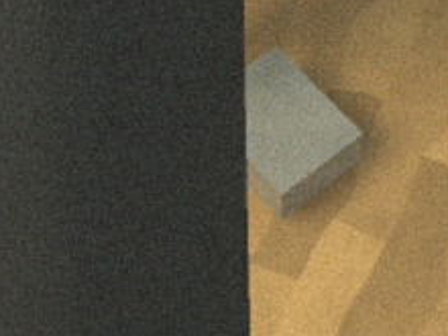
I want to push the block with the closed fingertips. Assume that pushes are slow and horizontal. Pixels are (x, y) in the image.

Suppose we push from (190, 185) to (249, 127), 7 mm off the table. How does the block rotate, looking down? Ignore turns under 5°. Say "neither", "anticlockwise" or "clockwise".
clockwise
